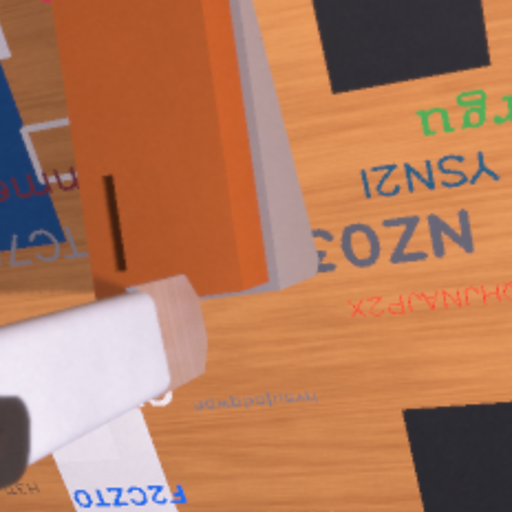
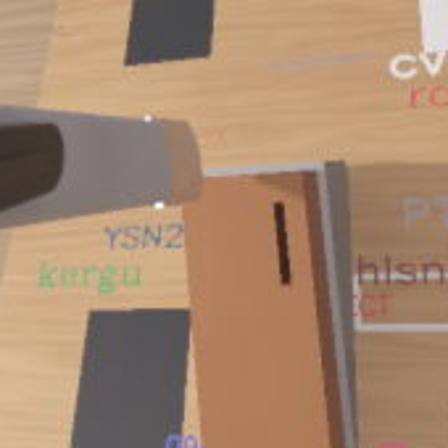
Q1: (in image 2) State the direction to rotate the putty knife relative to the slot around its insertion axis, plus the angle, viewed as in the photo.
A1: clockwise, 4°
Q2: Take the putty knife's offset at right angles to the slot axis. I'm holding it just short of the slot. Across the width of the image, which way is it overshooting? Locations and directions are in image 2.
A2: To the left.
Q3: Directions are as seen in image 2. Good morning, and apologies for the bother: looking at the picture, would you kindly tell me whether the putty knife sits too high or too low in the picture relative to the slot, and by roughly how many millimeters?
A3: Too high, by 21.1 mm
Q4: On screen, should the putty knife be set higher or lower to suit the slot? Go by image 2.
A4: lower
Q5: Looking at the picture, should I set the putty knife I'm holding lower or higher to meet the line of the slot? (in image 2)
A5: lower
